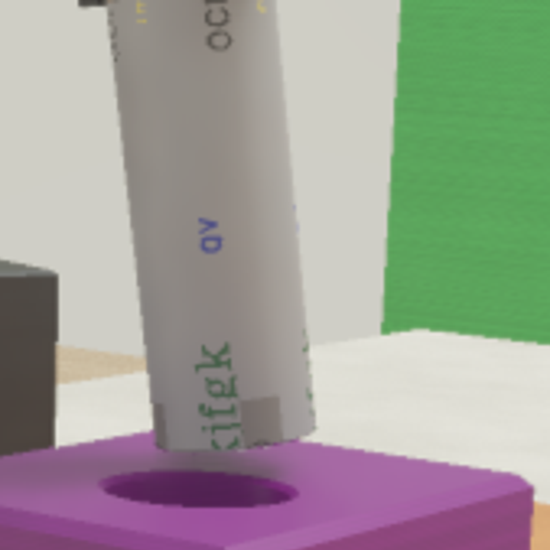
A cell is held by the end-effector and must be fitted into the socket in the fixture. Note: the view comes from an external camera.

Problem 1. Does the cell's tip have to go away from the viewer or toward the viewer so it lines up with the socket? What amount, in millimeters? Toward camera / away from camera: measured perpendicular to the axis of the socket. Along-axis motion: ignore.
Toward, 14.6 mm
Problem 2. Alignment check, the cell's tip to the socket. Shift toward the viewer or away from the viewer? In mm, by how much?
Toward, 14.6 mm
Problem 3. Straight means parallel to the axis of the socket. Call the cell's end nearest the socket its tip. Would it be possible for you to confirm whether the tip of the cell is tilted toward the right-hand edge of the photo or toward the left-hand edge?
It is tilted toward the right-hand edge.
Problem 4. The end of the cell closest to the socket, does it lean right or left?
It leans right.
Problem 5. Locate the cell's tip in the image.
(236, 440)
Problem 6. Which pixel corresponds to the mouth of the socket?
(198, 488)
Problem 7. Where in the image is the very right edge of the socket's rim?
(292, 492)
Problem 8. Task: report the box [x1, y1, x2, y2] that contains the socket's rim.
[103, 471, 292, 506]
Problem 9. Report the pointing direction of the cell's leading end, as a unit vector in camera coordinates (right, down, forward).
[0.10, 0.96, 0.27]
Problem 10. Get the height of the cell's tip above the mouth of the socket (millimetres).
3.0 mm
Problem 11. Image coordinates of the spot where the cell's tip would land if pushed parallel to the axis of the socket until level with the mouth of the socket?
(235, 466)
